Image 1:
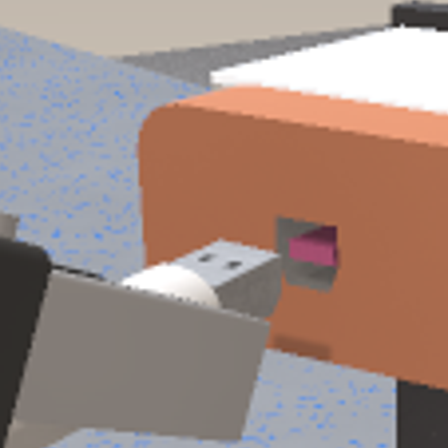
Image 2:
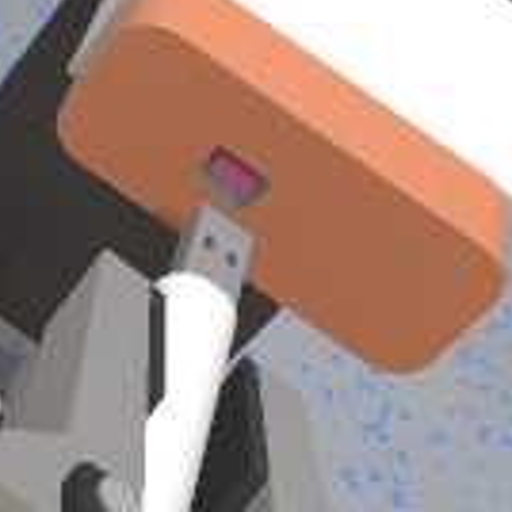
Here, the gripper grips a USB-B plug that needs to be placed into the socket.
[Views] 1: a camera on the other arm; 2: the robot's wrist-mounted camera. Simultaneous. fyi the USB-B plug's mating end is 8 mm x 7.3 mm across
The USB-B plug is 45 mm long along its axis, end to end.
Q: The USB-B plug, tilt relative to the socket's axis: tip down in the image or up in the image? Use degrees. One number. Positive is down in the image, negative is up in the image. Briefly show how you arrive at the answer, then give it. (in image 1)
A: Tip at (252,277)
10 mm back along its center line: (195,306)
If it were straight, that would be at (192,302)
The difference has a component of 4.5 px down in the image
At about 9.59 px/mm, that's 4.5 / 9.59 = 0.5 mm
Its rear end leans asin(0.5 / 10) = 3° that way, so its tip points up in the image
=> -3

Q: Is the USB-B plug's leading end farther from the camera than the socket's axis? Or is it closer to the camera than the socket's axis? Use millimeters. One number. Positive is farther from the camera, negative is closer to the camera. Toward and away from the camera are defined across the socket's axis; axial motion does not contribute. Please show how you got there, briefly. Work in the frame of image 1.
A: Image 1: tip at (252,277), socket at (307,255)
Image 2: tip at (213,232), socket at (229,181)
Let g be the gap along the axis, d the offset away from image 1's camera, and s the offset downward in image 1
s ≈ 0.0 mm
In image 1 it looks 6.4 mm out along the axis: 0.65 g + 0.76 d = 6.4
In image 2 it looks 0.0 mm across the axis (right is positive): -0.99 d + 0.15 s = 0.0
Solving: g = 9.8 mm, d = 0.0 mm
=> 0.0

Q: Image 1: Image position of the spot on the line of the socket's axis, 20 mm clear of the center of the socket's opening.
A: (191,302)

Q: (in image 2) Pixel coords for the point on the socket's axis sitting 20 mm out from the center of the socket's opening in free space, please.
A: (195,290)

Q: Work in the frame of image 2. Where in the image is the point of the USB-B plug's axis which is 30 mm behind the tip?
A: (156,432)

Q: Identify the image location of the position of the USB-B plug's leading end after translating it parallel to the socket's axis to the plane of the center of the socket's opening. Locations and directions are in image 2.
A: (229,181)

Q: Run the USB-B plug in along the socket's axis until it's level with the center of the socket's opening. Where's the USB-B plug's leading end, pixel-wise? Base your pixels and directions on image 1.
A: (306,255)
